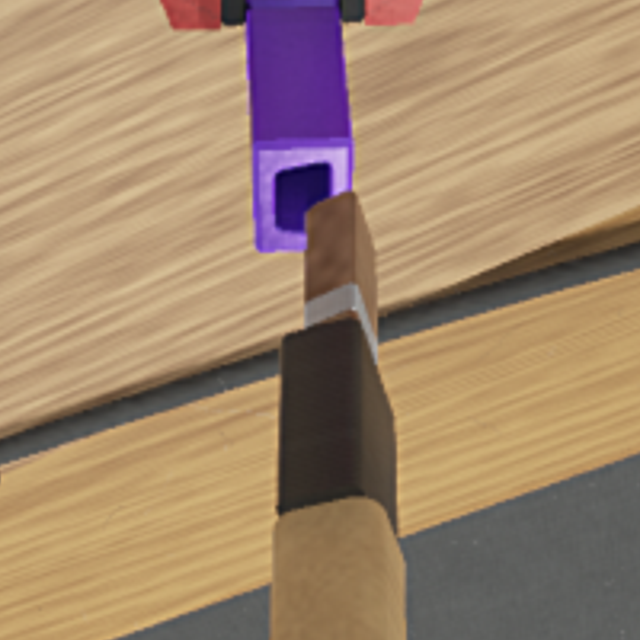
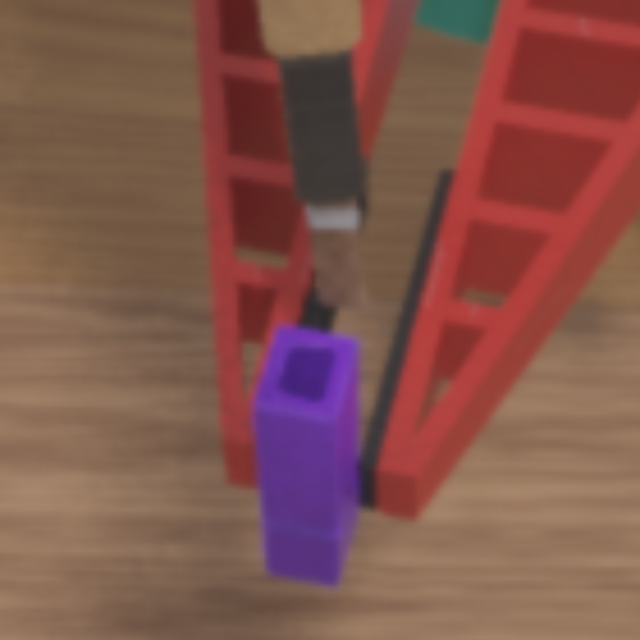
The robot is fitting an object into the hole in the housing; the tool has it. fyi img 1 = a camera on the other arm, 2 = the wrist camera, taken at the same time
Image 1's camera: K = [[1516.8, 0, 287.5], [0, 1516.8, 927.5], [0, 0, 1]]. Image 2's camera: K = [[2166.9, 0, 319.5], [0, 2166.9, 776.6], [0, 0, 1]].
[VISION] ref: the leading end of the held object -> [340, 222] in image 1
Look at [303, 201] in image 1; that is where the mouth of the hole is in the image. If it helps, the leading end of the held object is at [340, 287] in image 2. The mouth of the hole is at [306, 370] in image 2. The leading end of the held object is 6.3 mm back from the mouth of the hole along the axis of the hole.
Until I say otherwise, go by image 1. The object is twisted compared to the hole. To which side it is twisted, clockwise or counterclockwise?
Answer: Counterclockwise
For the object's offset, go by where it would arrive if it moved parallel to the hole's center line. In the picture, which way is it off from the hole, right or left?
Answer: right
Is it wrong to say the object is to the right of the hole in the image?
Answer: No
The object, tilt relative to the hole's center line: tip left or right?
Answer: Right
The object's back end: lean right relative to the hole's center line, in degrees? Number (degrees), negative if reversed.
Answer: -3.5
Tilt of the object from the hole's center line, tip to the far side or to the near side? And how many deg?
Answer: Near side, 1.0°
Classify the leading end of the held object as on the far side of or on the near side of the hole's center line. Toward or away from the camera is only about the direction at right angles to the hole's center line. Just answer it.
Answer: Near side
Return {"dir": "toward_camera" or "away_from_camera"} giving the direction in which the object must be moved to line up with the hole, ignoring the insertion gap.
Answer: {"dir": "away_from_camera"}
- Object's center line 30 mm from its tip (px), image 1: [339, 610]
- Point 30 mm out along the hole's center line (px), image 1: [328, 550]
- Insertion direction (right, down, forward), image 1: [-0.04, -0.87, 0.49]
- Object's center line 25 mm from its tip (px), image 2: [312, 23]
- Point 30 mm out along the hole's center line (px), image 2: [295, 66]
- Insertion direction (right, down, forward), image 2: [0.02, 0.46, 0.89]
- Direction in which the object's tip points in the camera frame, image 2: [0.08, 0.45, 0.89]
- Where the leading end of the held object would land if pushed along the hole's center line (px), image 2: [341, 343]
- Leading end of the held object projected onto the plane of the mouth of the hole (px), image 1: [334, 156]
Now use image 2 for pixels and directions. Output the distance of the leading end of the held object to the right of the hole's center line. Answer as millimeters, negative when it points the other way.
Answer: 2.7
